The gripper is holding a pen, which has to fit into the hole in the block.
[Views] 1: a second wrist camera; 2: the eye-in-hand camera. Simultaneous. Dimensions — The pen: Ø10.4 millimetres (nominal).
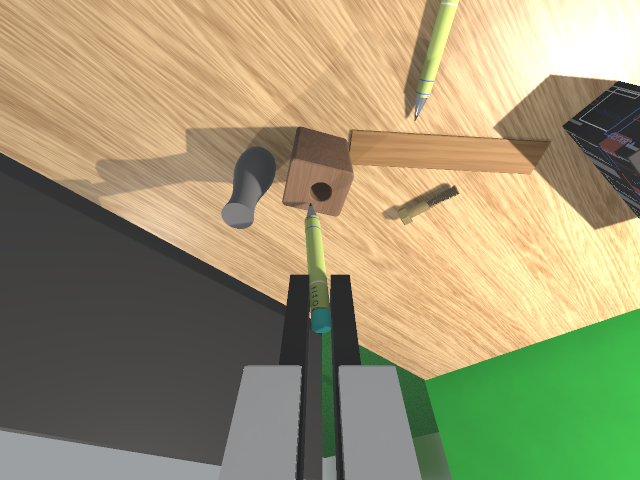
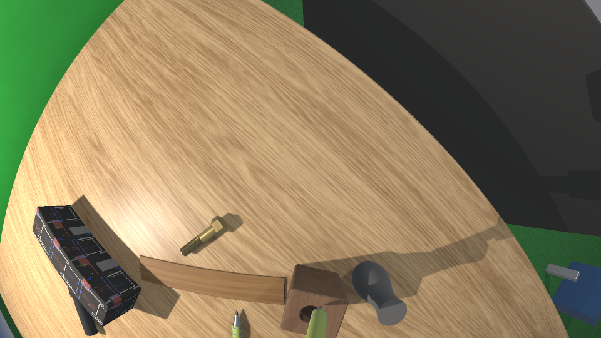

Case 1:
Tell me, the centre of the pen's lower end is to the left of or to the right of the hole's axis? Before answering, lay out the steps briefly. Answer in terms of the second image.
Leading end at (320, 306), hole at (310, 314)
Gap along the axis ≈ 1.8 mm
Pushed straight in, it lands at (320, 305)
Its miss has a component of 10.4 px right
Scale that way ≈ 1.37 px/mm
Offset = 10.4 / 1.37 = 7.6 mm
=> Right
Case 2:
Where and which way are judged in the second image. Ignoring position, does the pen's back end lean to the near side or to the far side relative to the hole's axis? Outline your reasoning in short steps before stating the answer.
If it were straight, the pen would be seen about 27° from end-on
It's seen about 20° from end-on
Its back end leans 27 - 20 = 7° to the near side, so its leading end points to the far side
=> Near side
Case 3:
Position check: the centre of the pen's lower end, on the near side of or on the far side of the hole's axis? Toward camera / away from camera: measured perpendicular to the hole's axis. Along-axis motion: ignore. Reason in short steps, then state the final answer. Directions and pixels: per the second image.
The second image: leading end at (320, 306), hole at (310, 314)
The first image: leading end at (310, 203), hole at (320, 192)
Let g be the gap along the axis, d the offset away from the second image's camera, and s the offset to the right in the second image
s ≈ 7.6 mm
In the second image it looks -6.2 mm out along the axis: 0.49 g + 0.87 d - 0.04 s = -6.2
In the first image it looks 7.8 mm out along the axis: 0.51 g - 0.86 d + 0.03 s = 7.8
Solving: g = 1.8 mm, d = -7.8 mm
=> Near side
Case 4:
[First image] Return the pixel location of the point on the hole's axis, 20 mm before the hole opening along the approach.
(320, 208)
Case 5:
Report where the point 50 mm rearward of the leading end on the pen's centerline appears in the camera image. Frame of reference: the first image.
(315, 257)
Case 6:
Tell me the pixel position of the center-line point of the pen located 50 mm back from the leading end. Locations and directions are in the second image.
(316, 336)
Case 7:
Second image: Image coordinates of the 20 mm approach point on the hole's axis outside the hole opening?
(310, 328)
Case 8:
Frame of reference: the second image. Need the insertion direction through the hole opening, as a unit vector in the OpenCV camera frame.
[0.04, 0.08, 1.00]
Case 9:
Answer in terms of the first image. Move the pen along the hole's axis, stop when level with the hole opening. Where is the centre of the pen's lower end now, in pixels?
(310, 202)
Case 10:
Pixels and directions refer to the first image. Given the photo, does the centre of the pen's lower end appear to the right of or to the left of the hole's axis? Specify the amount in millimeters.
Left, 7.0 mm
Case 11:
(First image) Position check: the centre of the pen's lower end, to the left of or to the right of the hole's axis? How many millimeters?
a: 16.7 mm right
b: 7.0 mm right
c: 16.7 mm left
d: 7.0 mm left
d
